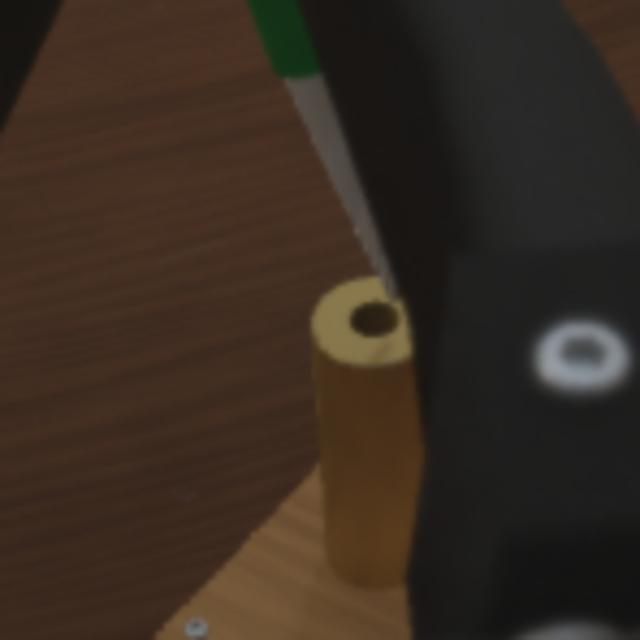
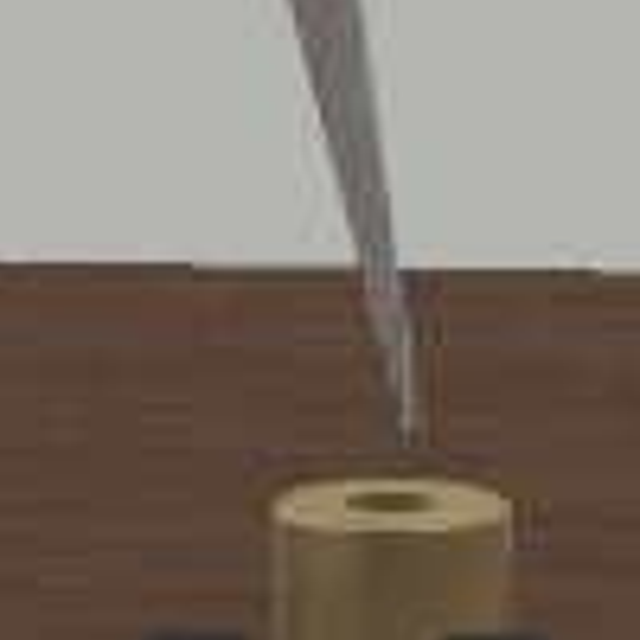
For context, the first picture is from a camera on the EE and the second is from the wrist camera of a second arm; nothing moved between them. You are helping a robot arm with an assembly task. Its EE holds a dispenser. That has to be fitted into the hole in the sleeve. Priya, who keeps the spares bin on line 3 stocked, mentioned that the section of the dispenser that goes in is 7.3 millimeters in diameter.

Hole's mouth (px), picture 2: (391, 502)
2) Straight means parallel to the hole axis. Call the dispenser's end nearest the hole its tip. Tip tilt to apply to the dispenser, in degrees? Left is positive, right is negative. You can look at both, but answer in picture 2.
+11°
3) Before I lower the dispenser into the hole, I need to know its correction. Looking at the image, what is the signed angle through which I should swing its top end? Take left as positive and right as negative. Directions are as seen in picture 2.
-11°
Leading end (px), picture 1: (394, 298)
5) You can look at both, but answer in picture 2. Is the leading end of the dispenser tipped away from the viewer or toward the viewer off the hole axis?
Toward
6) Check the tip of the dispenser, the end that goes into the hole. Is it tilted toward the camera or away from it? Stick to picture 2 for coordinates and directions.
Toward the camera
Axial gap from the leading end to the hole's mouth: 7 mm
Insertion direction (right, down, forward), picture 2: [0.00, 0.98, 0.19]
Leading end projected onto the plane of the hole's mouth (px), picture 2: (412, 510)
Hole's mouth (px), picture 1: (374, 319)
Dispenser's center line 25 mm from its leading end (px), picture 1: (351, 183)
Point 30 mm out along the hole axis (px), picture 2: (391, 130)
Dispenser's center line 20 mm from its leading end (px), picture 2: (361, 178)
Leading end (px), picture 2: (412, 426)
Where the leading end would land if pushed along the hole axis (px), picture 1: (394, 327)
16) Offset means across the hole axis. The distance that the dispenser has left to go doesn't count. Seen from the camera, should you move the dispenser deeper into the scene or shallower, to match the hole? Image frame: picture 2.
Deeper
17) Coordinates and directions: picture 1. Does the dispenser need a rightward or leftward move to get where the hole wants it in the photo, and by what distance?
Leftward, 3 mm
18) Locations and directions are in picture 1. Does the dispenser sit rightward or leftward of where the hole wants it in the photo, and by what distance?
Rightward, 3 mm
